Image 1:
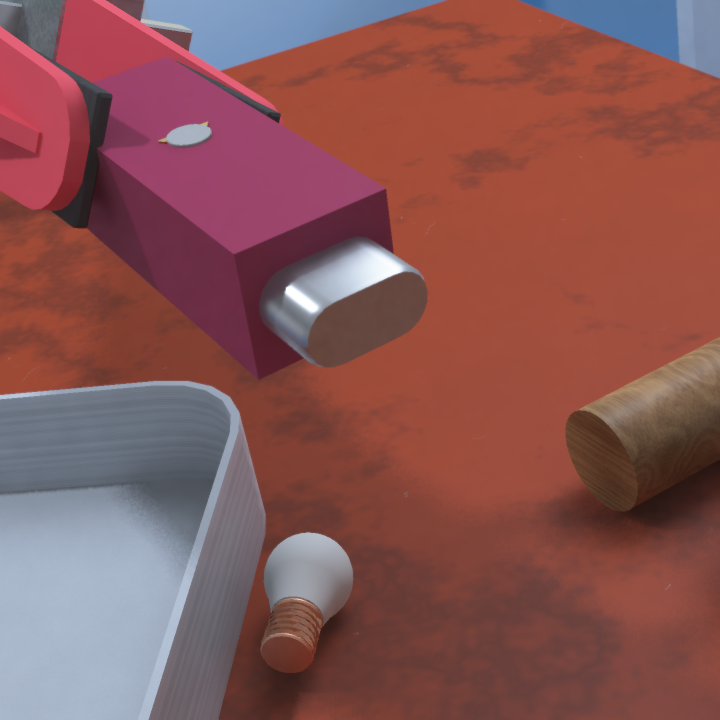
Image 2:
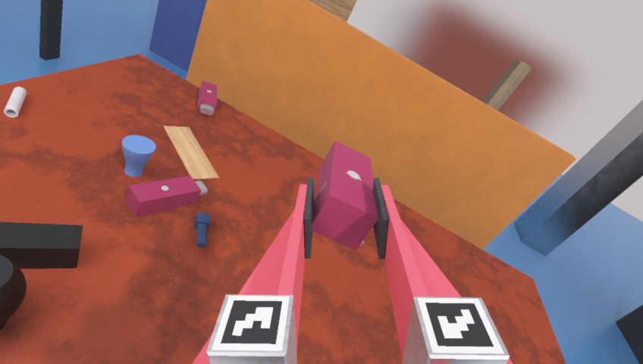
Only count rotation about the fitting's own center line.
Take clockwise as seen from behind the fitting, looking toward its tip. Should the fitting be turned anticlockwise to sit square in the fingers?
Yes
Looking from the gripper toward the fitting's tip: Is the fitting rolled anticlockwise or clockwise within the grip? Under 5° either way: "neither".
Clockwise
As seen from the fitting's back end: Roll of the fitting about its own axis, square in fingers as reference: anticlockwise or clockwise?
Clockwise
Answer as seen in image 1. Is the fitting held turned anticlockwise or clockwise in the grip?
Anticlockwise
